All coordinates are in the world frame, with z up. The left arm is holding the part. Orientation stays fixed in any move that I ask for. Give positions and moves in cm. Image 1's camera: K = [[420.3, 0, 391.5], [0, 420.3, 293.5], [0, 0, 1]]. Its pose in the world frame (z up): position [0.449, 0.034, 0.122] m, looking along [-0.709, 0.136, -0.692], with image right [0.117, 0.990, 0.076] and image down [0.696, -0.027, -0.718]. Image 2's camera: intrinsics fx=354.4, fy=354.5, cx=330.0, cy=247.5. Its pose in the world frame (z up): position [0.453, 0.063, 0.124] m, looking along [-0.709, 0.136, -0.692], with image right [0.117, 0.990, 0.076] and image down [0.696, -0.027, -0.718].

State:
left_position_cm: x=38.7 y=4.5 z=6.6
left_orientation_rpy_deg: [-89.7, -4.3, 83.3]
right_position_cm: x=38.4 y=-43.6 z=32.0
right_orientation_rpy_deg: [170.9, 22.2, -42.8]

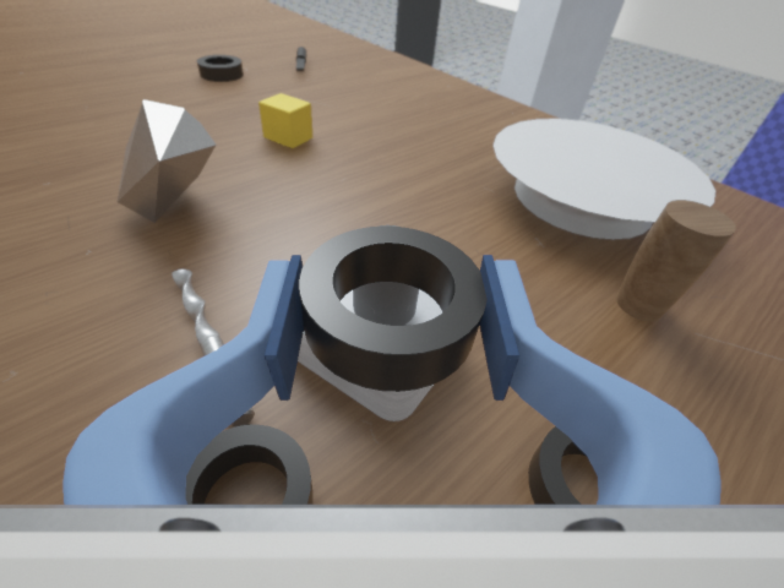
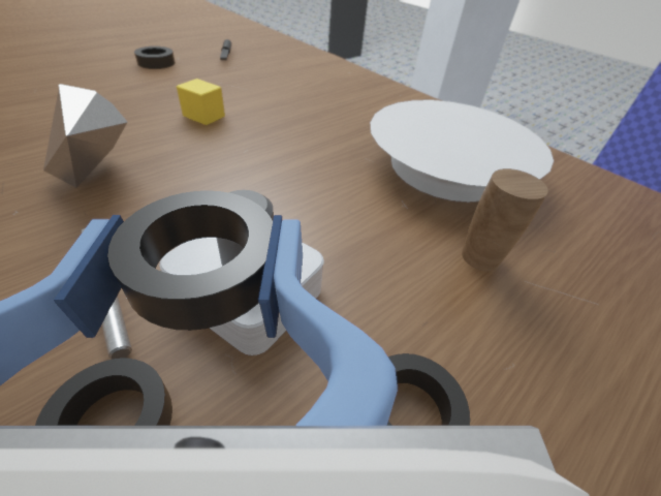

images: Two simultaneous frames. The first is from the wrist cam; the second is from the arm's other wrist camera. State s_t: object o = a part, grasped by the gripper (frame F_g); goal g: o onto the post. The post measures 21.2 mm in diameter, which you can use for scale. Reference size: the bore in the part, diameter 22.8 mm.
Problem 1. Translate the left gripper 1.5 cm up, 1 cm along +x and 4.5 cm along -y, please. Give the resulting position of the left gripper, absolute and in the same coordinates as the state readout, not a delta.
x=39.7 y=0.0 z=8.1
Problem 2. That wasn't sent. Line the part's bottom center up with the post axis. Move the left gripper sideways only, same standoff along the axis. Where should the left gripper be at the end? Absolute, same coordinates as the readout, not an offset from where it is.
x=34.7 y=5.0 z=6.6
